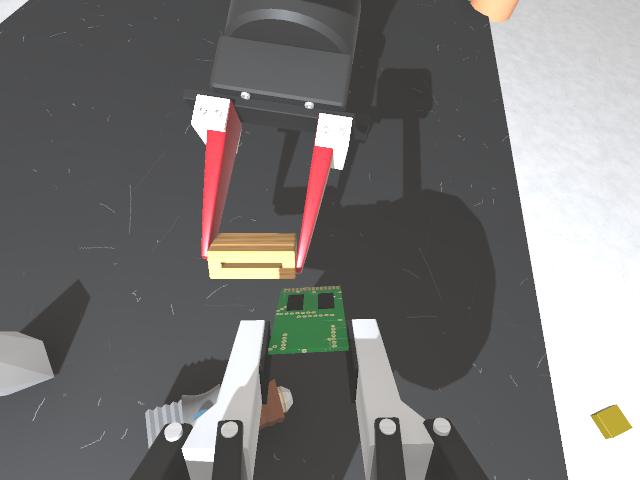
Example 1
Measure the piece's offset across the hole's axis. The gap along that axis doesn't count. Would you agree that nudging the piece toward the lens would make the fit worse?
No
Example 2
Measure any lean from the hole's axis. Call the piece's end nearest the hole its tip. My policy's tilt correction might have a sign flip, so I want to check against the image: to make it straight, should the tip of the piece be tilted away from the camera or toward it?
The tip should be tilted toward the camera.
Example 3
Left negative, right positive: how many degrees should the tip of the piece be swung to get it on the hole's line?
-2°
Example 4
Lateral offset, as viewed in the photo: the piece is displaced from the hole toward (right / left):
Right
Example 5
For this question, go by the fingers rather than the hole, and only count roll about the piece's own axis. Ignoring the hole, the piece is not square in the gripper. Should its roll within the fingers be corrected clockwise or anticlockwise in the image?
Clockwise
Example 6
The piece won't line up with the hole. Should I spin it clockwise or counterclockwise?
Spin it 4° clockwise.
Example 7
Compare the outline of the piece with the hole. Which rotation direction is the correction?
Clockwise
